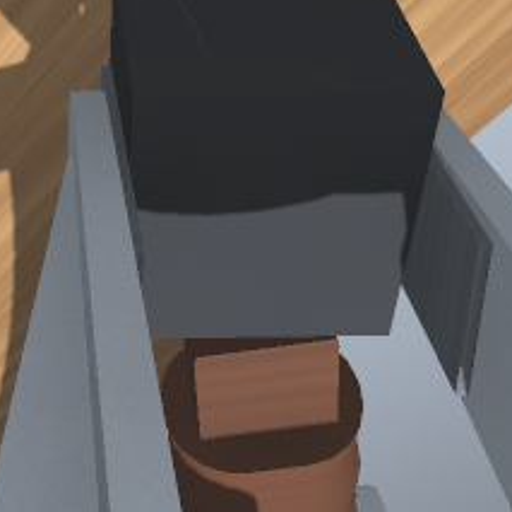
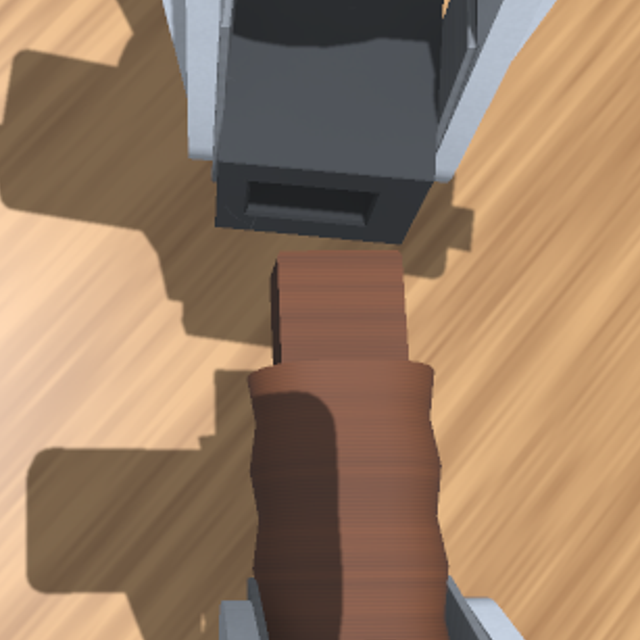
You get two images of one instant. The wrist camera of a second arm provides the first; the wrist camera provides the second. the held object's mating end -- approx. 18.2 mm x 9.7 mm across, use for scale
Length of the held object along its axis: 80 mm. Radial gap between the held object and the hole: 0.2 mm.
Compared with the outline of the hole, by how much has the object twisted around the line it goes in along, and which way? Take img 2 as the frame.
Clockwise, 2°.

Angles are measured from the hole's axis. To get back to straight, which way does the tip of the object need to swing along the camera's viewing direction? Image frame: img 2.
Away from the camera

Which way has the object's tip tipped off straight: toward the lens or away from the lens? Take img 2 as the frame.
Toward the lens, by 4°.

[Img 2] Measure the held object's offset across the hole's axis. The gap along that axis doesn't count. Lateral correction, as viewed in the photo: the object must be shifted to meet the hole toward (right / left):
Left

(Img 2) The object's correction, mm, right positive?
-4.4 mm

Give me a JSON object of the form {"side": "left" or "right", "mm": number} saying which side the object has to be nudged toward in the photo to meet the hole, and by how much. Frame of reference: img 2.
{"side": "left", "mm": 4.4}

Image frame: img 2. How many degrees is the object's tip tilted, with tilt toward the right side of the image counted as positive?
-7°

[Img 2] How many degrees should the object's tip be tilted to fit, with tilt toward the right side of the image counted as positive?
7°
